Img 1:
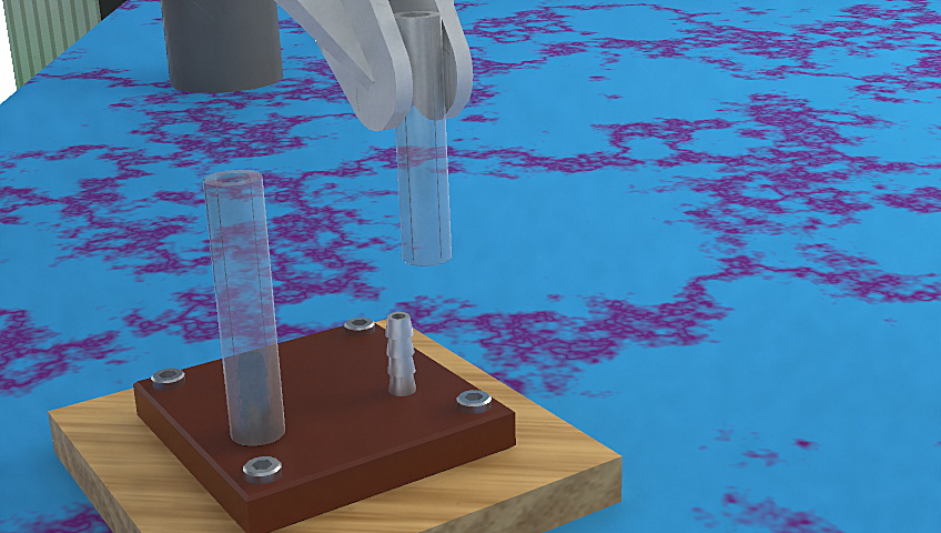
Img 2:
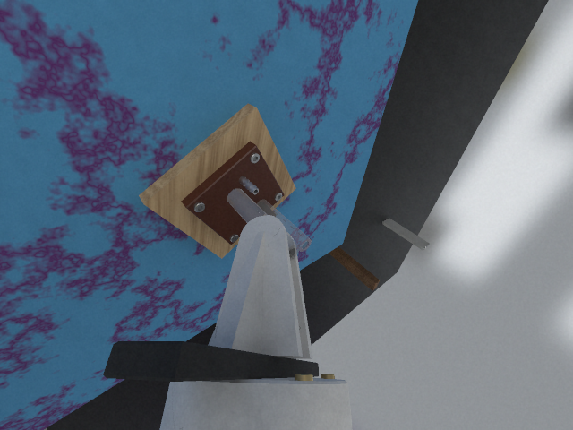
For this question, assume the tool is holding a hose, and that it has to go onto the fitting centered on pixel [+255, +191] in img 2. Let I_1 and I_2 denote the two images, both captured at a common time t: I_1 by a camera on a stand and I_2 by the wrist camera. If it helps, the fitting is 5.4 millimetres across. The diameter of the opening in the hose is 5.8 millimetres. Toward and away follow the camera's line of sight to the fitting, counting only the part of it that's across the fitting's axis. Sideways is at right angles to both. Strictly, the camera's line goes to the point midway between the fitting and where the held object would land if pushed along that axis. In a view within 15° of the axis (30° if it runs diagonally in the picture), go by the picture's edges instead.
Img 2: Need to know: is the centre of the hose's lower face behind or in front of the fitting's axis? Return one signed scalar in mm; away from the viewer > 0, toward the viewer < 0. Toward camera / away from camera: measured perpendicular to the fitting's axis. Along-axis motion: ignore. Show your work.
Img 2: leading end at (235,196), fitting at (255,191)
Img 1: leading end at (427,258), fitting at (398,316)
Let g be the gap along the axis, d the offset away from img 2's camera, and s the offset downward in img 2
s ≈ 9.8 mm
In img 2 it looks -6.7 mm out along the axis: 0.73 g + 0.68 d - 0.03 s = -6.7
In img 1 it looks 11.2 mm out along the axis: 0.92 g - 0.22 d + 0.31 s = 11.2
Solving: g = 5.3 mm, d = -15.1 mm
Answer: -15.1
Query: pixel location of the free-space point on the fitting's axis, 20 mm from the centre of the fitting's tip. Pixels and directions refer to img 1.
(393,215)
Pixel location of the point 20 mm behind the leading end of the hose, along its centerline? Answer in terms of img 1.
(422,161)
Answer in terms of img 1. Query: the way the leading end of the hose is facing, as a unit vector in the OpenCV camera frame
[0.04, 0.94, 0.33]
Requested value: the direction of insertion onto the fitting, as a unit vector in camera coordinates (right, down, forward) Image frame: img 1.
[0.03, 0.94, 0.35]
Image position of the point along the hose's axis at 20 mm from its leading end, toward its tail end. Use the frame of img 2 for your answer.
(255,216)
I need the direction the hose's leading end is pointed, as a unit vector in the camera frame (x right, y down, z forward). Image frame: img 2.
[-0.59, -0.53, 0.60]
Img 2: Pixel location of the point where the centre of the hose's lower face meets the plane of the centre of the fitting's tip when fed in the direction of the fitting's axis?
(230,191)
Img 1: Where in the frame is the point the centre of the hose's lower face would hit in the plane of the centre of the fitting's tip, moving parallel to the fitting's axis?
(428,282)
